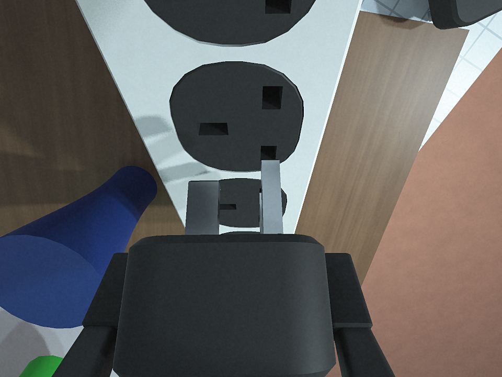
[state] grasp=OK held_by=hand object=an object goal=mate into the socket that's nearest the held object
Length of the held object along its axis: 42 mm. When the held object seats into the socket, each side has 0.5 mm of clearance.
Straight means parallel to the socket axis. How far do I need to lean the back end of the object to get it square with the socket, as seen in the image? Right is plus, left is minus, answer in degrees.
-2°
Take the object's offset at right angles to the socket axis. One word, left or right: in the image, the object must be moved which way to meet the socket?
right
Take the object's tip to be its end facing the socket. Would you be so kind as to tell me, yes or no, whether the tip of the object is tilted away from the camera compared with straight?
No
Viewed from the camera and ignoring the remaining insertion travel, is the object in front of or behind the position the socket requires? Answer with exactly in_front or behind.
behind
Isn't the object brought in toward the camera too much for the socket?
No
